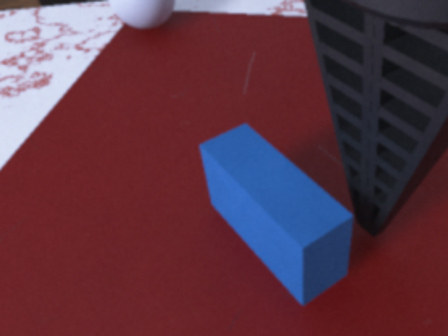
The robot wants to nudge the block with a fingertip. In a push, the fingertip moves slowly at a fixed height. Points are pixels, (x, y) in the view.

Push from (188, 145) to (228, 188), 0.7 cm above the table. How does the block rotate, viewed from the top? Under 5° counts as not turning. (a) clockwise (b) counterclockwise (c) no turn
c
